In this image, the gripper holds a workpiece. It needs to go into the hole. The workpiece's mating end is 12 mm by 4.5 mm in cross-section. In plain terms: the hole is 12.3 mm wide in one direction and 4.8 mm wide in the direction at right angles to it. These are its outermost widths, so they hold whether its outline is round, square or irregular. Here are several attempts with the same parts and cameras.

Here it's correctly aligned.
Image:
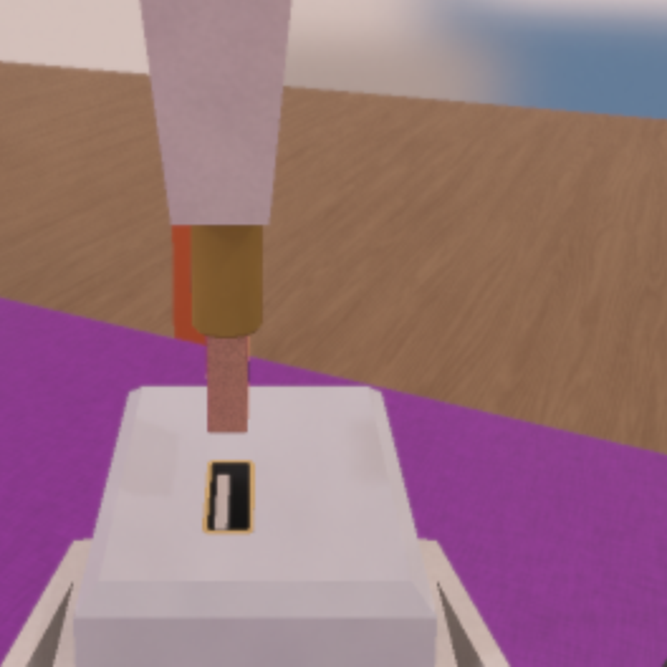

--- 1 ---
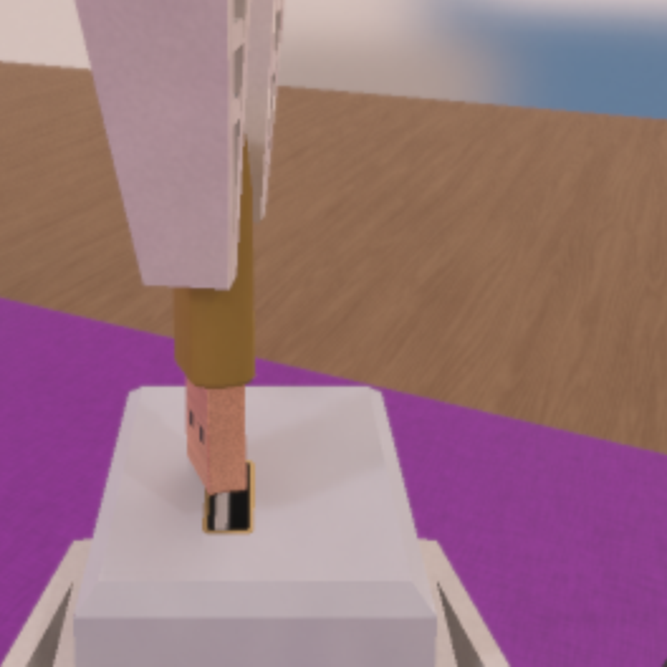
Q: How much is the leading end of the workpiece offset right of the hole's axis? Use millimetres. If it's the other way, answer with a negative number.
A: -1.7
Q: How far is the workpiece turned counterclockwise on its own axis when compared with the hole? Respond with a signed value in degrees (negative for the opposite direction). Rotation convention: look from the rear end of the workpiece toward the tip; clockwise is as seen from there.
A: 17
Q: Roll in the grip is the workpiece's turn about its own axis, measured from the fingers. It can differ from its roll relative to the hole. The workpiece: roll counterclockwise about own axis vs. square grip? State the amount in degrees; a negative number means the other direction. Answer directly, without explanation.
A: 27
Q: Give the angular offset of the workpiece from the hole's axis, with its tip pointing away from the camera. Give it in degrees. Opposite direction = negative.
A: -13
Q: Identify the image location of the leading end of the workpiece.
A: (215, 472)
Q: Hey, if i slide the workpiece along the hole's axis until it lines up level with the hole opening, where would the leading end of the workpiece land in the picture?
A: (215, 490)
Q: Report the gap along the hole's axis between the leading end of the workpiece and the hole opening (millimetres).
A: 2.4 mm

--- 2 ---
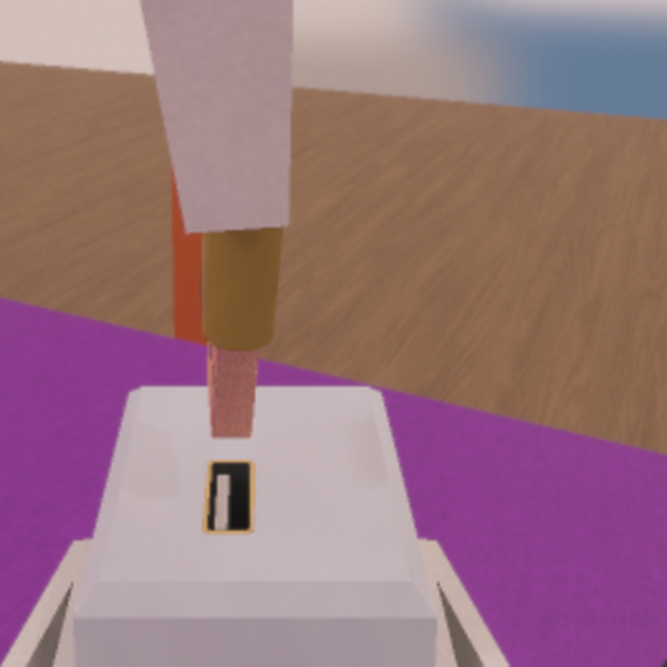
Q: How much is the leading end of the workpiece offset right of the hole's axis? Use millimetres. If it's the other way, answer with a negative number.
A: -0.1
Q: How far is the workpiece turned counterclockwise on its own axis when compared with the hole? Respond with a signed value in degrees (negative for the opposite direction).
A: 5
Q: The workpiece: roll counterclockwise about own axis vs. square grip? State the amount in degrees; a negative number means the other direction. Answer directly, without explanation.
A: 6
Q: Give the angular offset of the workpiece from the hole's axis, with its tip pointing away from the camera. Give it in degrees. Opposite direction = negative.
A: 6
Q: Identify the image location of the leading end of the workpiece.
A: (228, 404)
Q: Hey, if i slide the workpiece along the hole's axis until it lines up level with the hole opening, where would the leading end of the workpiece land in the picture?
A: (228, 494)
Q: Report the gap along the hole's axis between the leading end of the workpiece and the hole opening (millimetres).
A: 11.8 mm
